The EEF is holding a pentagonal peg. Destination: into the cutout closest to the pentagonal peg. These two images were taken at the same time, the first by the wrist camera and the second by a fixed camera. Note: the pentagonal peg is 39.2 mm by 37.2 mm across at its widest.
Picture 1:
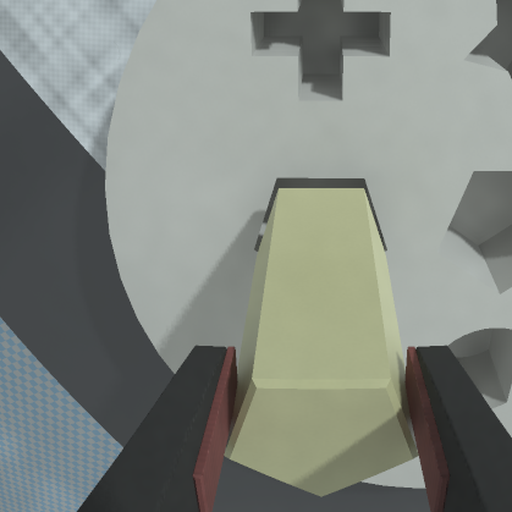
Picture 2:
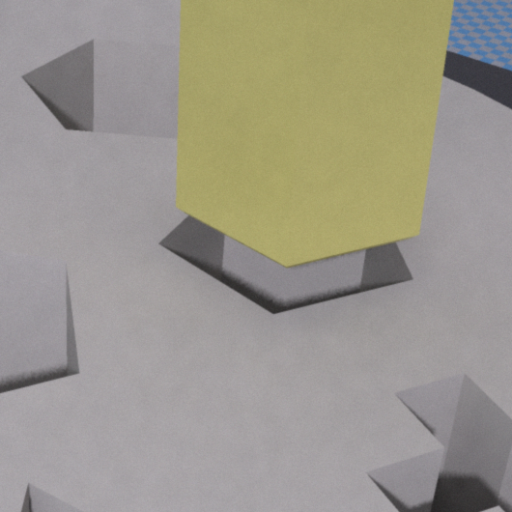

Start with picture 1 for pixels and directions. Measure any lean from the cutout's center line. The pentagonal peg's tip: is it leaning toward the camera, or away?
toward
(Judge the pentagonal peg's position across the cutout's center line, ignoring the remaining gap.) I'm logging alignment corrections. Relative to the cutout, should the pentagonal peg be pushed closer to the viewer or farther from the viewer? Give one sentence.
It should be pushed farther from the viewer.
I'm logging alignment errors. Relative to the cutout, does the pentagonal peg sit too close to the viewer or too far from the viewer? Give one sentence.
It sits too close to the viewer.
